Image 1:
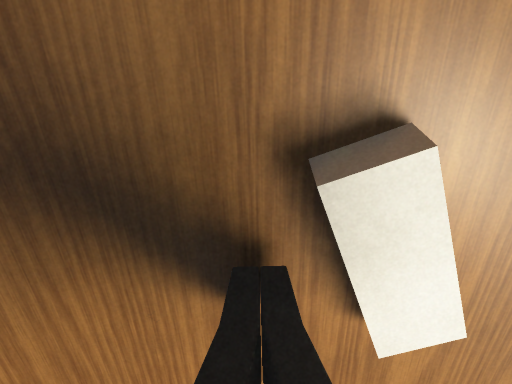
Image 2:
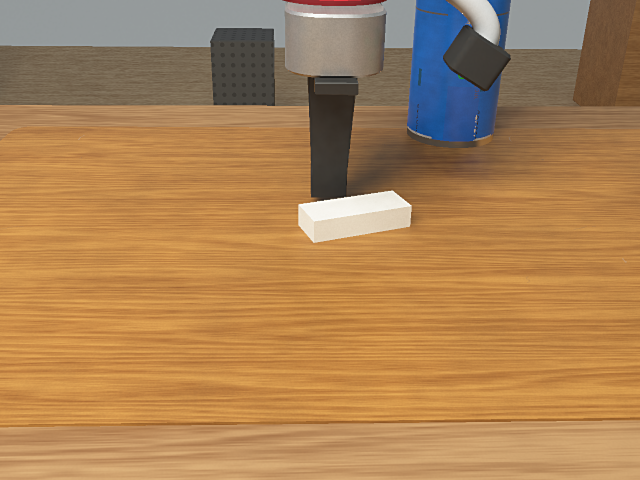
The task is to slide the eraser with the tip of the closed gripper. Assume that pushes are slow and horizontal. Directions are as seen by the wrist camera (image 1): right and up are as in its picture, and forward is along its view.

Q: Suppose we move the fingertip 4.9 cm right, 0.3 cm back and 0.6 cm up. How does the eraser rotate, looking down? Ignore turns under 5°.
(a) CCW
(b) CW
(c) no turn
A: a
